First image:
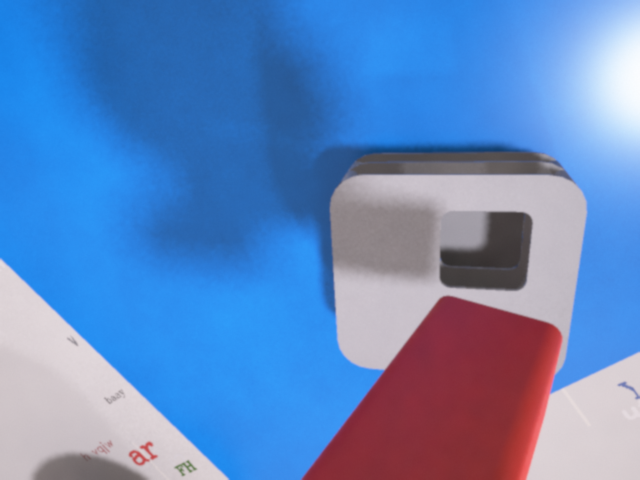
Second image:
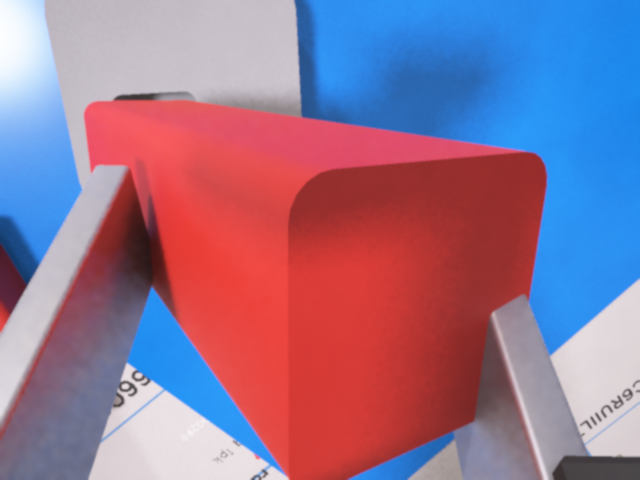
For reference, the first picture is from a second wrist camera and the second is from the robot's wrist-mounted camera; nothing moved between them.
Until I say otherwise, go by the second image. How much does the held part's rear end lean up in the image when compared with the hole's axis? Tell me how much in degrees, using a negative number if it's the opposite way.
1
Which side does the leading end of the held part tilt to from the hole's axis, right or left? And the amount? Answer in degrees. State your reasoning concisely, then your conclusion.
Leading end at (149, 157)
50 mm back along its center line: (213, 194)
If it were straight, that would be at (122, 207)
The difference has a component of 90.5 px right
At about 5.67 px/mm, that's 90.5 / 5.67 = 16.0 mm
Its rear end leans asin(16.0 / 50) = 19° that way, so its leading end points left
Answer: 19 degrees left
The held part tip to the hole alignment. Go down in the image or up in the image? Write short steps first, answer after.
Leading end at (149, 157), hole at (159, 134)
Gap along the axis ≈ 62.2 mm
Pushed straight in, it lands at (164, 128)
Its miss has a component of 5.5 px up in the image
Scale that way ≈ 2.67 px/mm
Offset = 5.5 / 2.67 = 2.1 mm
Answer: down
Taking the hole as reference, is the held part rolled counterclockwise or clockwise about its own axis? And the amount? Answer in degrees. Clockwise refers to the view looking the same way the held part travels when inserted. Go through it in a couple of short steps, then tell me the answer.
Across its leading end, its midline runs from (144, 100) to (154, 211)
Matched to the hole, that would run from (140, 100) to (157, 211)
So it's rolled about 4° clockwise
Answer: 4 degrees clockwise
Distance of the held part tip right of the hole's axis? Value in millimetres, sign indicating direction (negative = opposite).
2.3
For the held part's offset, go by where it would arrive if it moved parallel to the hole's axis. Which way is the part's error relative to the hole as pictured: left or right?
Right
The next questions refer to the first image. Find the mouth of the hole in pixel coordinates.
(484, 251)
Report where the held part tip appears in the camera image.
(489, 359)
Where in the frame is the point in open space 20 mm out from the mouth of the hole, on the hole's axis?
(487, 276)
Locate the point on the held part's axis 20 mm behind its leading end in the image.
(465, 408)
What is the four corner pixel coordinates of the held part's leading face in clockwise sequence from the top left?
(437, 291), (565, 327), (542, 427), (427, 385)
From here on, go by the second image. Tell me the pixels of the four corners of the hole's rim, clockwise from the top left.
(109, 95), (195, 90), (204, 170), (124, 177)
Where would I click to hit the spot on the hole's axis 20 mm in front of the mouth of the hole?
(154, 142)
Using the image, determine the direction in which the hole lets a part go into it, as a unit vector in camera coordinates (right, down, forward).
[-0.22, -0.33, 0.92]
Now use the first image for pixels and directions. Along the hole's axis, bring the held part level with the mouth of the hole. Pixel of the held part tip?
(476, 256)
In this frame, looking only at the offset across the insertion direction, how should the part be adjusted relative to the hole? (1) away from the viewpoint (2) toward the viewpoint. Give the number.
2
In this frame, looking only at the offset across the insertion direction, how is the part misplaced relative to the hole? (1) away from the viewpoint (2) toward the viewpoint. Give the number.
1
